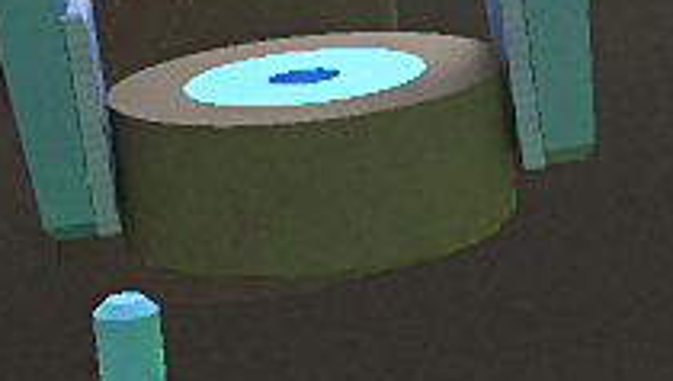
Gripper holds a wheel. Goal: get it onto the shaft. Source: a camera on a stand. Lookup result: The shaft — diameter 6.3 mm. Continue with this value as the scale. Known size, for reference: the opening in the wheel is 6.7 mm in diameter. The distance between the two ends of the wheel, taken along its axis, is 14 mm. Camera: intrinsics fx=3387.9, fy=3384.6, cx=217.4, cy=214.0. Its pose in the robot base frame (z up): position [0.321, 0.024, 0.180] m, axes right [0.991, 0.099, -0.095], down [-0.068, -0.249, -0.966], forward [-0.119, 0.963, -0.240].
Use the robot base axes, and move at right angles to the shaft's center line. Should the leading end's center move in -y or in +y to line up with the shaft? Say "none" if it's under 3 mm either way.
+y

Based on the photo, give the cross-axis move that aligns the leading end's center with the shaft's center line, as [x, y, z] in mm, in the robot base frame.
[-20.4, 10.3, 0.0]

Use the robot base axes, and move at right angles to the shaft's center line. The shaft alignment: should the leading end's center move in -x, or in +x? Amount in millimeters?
20 mm -x

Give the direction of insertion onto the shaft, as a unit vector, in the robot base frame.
[0.00, 0.00, -1.00]

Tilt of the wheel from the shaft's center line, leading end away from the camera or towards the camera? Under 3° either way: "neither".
neither

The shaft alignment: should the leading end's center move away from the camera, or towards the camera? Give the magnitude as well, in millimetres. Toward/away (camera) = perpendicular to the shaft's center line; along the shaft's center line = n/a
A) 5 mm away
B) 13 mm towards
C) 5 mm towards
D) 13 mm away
D

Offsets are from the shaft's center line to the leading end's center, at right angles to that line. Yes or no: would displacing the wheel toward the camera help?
No

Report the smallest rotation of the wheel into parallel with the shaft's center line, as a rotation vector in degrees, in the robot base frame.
[-1, 1, 0]
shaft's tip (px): [124, 298]
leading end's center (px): [319, 227]
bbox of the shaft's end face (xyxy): [105, 293, 143, 303]
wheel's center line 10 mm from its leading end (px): [309, 122]
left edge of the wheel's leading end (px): [124, 249]
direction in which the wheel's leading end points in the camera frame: [0.11, 0.96, 0.25]
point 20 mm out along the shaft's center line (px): [103, 96]
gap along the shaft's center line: 8 mm
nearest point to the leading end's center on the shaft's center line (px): [115, 214]
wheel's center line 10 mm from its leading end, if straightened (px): [310, 122]
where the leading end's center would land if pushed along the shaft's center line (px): [327, 314]
